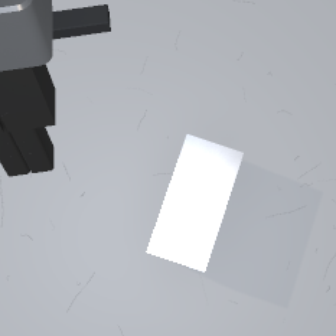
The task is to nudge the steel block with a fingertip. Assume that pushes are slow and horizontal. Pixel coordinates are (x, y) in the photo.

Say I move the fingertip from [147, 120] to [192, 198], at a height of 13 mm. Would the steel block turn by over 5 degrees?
Yes.
